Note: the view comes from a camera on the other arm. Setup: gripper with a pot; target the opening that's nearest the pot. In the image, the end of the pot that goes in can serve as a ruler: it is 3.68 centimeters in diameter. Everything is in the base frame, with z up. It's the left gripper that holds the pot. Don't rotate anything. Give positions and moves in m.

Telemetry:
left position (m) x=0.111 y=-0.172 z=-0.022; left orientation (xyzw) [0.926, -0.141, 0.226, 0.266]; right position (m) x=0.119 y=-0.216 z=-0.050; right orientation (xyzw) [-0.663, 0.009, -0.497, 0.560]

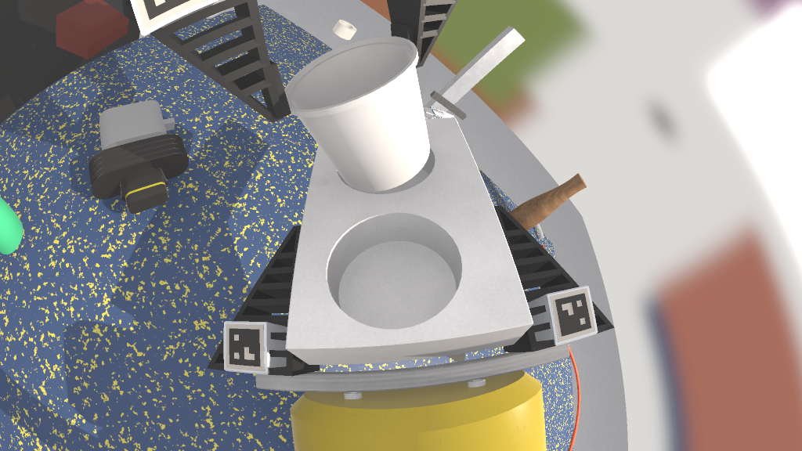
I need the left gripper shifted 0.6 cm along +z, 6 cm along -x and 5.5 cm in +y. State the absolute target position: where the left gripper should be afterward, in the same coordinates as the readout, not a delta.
x=0.051 y=-0.117 z=-0.016
